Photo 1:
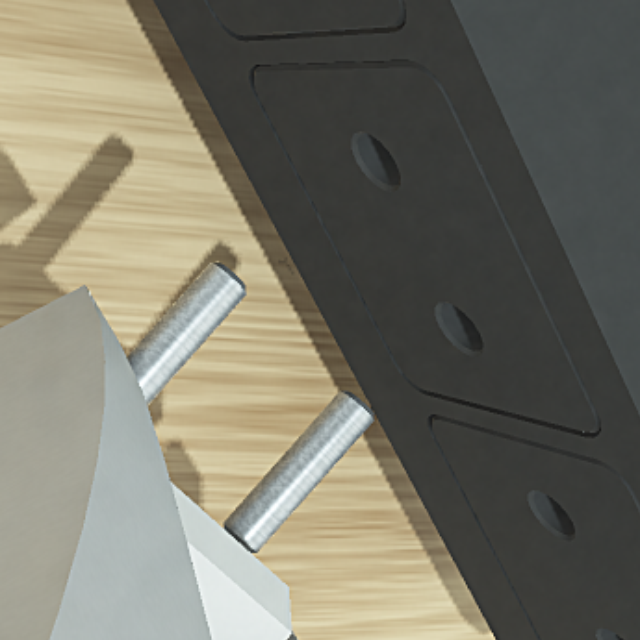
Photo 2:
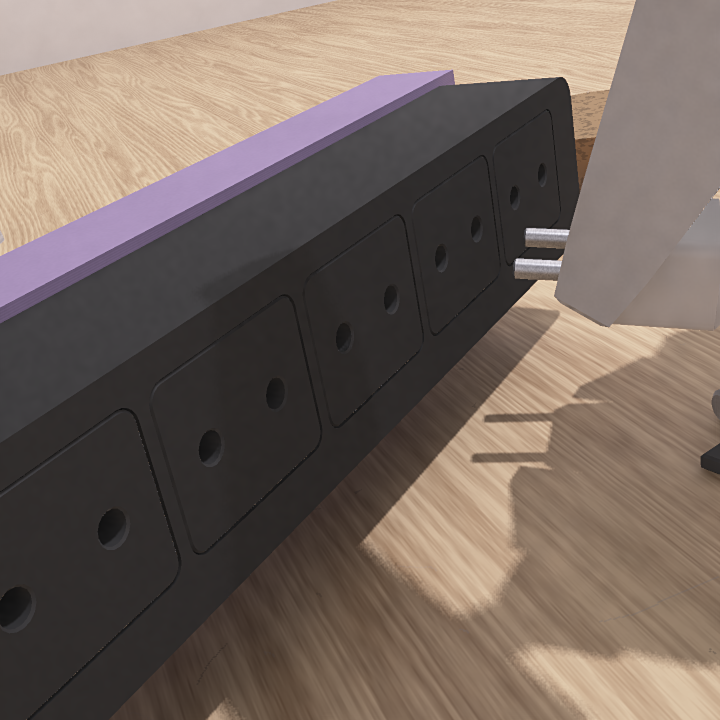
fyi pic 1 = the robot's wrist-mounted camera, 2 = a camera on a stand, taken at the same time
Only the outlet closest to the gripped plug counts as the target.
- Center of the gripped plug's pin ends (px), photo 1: (297, 340)
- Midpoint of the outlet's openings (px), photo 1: (418, 247)
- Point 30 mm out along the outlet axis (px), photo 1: (176, 437)
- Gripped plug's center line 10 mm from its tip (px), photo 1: (226, 420)
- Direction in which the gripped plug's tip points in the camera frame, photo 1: [0.66, -0.75, 0.01]
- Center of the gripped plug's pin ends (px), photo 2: (519, 252)
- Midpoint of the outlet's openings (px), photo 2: (459, 243)
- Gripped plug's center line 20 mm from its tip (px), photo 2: (609, 257)
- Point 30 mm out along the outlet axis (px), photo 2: (583, 245)
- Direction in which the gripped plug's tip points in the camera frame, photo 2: [-0.97, -0.08, 0.24]
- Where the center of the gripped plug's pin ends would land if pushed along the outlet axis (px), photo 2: (462, 250)
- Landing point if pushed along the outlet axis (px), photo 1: (408, 253)

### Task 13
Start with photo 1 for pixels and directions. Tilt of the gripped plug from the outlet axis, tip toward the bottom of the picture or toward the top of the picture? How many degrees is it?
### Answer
10° up

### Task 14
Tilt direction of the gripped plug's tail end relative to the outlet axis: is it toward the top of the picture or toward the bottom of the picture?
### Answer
Down

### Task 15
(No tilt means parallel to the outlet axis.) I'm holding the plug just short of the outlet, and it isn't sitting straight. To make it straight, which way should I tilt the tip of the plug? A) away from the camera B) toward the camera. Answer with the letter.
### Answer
A

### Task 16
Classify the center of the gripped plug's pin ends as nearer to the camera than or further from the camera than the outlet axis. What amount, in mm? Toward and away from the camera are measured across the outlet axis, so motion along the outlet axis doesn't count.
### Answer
2 mm further

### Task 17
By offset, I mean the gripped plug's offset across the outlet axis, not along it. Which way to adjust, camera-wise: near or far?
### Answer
Near.
